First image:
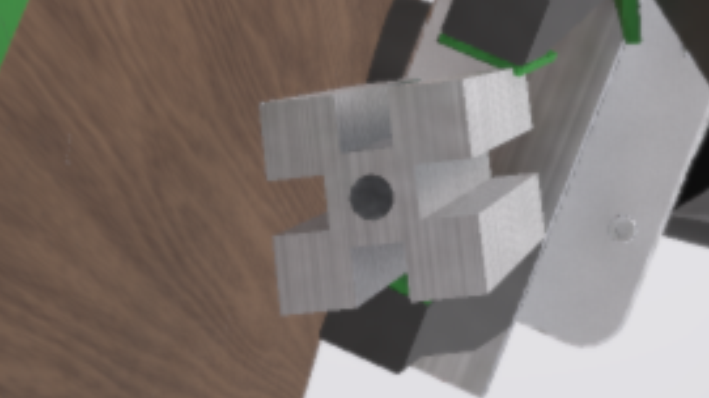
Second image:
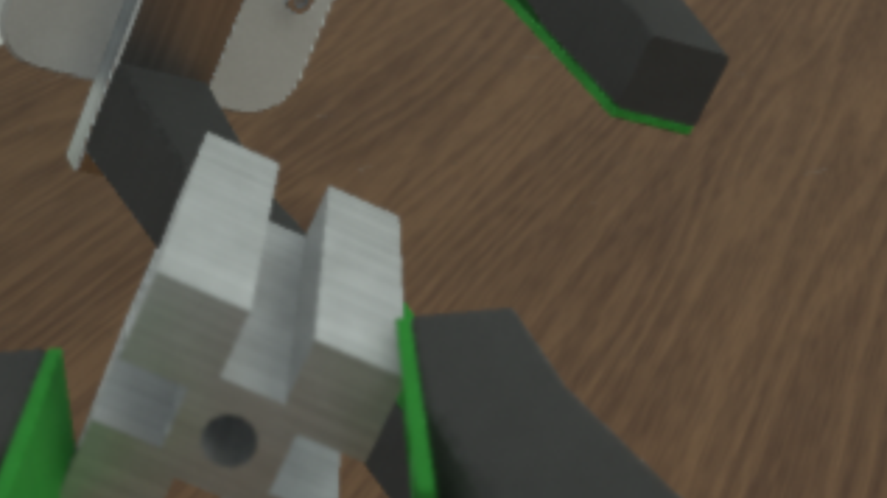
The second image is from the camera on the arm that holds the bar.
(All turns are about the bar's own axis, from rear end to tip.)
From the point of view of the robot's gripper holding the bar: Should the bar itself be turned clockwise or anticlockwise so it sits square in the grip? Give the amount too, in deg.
Anticlockwise, 29 degrees
